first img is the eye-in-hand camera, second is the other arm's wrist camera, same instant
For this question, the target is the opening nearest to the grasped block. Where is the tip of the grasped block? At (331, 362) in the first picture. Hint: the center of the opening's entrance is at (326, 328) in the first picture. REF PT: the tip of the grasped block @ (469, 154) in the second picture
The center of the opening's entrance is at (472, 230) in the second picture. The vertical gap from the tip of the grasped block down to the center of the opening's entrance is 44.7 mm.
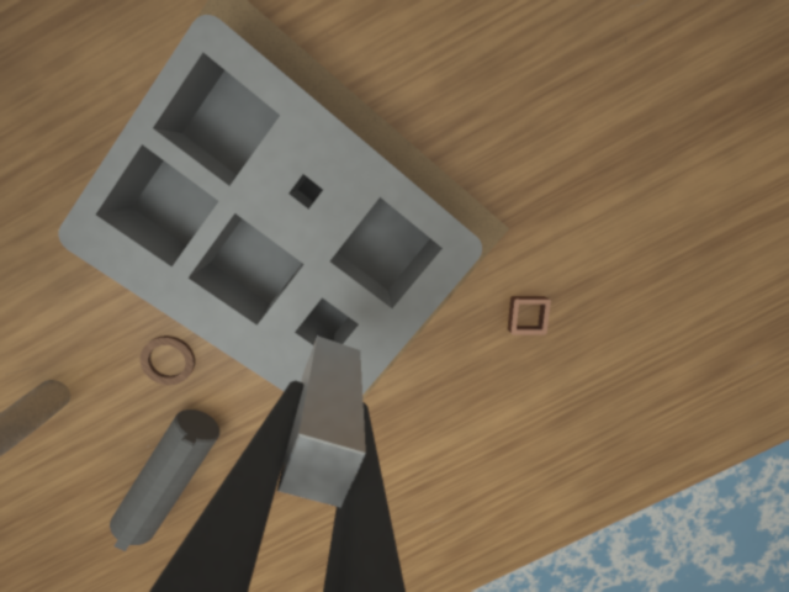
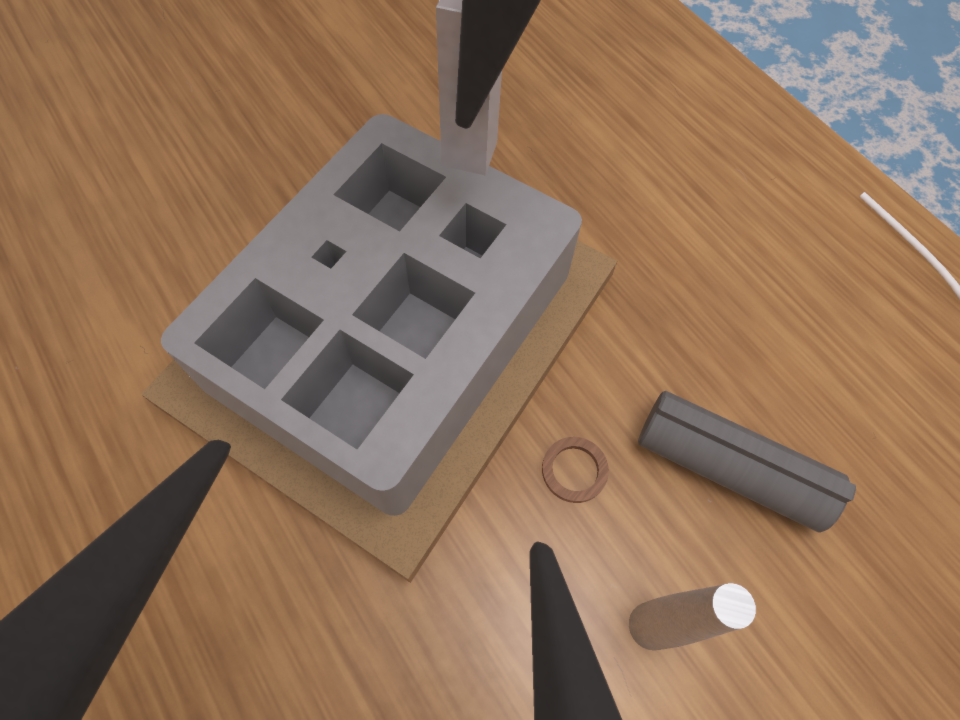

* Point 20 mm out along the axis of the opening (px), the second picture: (473, 202)
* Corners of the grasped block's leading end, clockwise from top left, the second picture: (455, 134), (495, 143), (484, 175), (442, 165)
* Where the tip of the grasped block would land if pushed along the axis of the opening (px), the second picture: (469, 222)

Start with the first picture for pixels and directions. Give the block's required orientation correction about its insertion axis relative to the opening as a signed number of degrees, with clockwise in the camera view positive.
17°

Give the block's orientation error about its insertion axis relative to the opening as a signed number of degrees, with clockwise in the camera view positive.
-17°
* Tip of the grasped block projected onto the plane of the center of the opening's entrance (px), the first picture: (336, 325)
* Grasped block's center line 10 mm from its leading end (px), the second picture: (469, 136)
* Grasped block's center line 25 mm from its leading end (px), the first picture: (328, 391)

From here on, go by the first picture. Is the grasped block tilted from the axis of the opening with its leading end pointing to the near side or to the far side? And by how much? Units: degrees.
0 degrees
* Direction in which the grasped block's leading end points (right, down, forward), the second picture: [-0.03, 0.44, 0.90]

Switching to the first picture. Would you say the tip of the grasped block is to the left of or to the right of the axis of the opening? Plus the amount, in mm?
Right, 4.3 mm

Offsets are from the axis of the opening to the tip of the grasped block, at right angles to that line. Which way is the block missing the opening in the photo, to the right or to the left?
It's missing it to the right.
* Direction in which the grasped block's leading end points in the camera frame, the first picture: [-0.09, -0.28, 0.96]

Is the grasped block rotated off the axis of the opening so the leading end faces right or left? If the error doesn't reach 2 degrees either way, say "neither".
neither
